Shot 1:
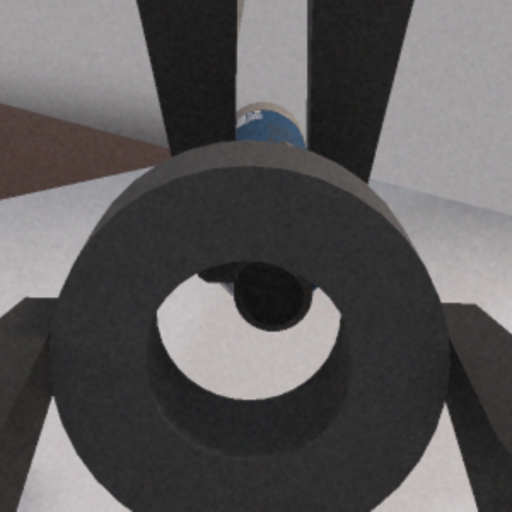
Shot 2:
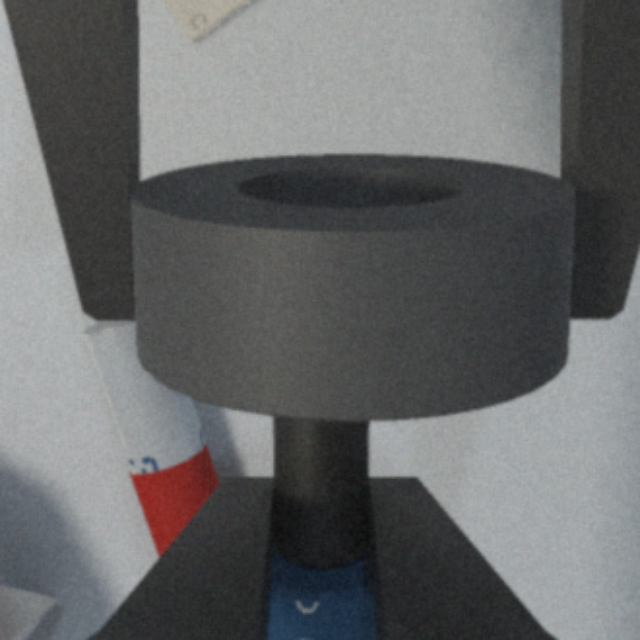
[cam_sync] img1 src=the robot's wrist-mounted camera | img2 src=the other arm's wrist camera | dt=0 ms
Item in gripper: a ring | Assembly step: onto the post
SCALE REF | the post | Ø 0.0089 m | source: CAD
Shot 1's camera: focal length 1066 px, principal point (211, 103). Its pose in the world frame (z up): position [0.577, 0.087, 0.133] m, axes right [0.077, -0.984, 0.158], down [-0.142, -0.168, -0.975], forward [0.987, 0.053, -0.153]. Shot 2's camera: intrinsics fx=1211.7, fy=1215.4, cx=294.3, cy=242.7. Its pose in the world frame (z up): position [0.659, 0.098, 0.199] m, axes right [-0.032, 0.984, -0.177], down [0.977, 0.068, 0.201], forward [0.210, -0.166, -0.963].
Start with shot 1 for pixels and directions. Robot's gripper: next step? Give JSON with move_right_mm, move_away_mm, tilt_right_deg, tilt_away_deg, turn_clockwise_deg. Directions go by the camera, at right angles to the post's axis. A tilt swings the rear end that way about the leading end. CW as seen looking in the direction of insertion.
{"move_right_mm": 2.8, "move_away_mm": -1.6, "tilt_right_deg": 0, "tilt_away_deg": 0, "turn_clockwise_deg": 0}
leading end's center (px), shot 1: (248, 312)
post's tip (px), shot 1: (273, 296)
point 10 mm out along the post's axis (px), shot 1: (275, 327)
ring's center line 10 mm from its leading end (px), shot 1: (248, 344)
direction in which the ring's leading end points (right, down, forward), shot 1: [0.04, -0.13, 0.99]
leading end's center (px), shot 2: (350, 345)
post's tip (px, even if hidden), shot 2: (321, 355)
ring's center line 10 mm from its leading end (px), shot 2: (351, 239)
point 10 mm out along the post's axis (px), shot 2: (320, 247)
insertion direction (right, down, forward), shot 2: [0.01, 0.98, 0.22]
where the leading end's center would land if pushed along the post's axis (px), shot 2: (350, 349)
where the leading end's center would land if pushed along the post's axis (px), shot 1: (248, 311)
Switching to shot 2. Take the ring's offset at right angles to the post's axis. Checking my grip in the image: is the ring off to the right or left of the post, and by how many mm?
Right, 2.7 mm
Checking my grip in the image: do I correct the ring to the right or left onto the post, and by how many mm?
Left, 2.7 mm
